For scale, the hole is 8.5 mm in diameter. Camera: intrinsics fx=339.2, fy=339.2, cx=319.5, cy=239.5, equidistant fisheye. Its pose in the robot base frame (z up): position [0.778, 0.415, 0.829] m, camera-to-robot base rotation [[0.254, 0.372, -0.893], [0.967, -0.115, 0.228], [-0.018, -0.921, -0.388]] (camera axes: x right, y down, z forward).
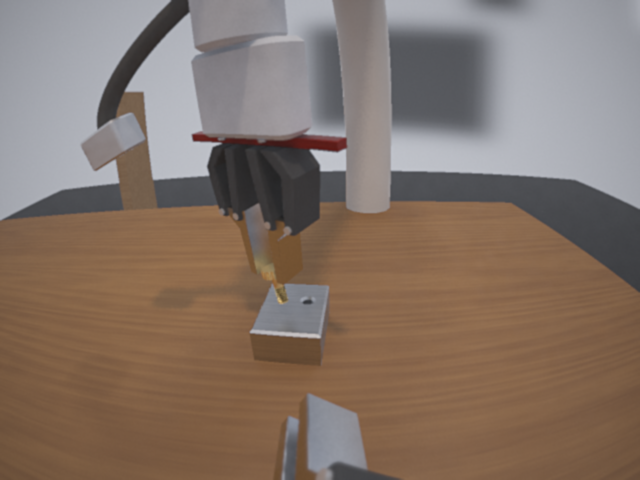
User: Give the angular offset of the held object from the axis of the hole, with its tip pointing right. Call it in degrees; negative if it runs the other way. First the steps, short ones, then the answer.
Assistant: Tip at [283, 301]
10 mm back along its center line: [279, 289]
If it were straight, that would be at [282, 289]
The difference has a component of 2.5 px left
At about 1.41 px/mm, that's 2.5 / 1.41 = 1.8 mm
Its back end leans asin(1.8 / 10) = 10° that way, so its tip points right
=> 10
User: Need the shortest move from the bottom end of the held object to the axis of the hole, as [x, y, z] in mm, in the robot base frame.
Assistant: [-15.5, 21.2, 0.0]
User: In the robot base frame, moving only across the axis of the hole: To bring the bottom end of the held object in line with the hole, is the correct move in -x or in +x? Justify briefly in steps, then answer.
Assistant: Move right ≈ 18.4 mm, along [0.16, 0.99, 0.00]
Move away from the camera ≈ 18.7 mm, along [-0.99, 0.16, 0.00]
x: 18.4 × 0.16 + 18.7 × -0.99 = -15.6 mm
=> -x
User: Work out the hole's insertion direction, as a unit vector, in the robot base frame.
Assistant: [0.00, 0.00, -1.00]
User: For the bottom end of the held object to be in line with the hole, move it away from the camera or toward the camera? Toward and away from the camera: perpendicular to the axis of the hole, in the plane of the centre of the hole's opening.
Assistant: away
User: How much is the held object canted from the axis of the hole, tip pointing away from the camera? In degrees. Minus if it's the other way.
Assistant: -8
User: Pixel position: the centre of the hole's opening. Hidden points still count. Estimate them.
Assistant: [307, 300]
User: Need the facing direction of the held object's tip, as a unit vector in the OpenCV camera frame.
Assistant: [0.21, 0.94, 0.26]
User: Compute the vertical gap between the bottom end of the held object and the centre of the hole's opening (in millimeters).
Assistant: 12.4 mm
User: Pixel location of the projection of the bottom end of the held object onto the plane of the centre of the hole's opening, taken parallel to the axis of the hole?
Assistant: [284, 315]
